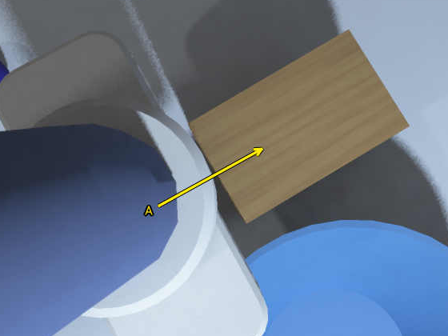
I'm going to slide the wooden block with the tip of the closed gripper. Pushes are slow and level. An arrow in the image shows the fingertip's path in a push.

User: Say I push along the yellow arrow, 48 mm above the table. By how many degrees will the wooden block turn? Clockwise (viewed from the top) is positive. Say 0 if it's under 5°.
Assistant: 0

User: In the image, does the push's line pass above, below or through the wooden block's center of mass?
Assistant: Through it

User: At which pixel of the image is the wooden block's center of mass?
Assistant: (290, 134)

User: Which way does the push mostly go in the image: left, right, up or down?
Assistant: right
